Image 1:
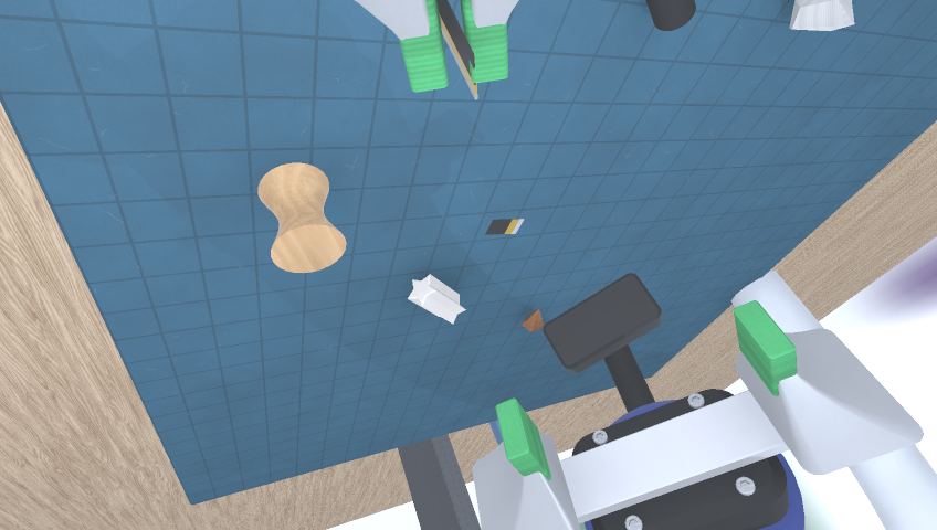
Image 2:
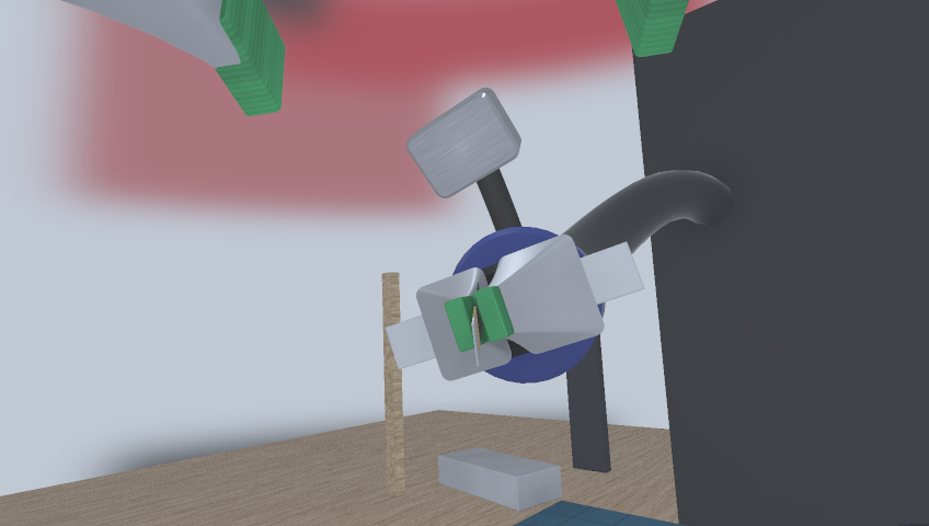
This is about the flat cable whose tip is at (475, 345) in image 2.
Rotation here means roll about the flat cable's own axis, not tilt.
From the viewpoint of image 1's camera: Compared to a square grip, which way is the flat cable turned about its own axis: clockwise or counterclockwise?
Counterclockwise

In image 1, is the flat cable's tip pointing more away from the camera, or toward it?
Away
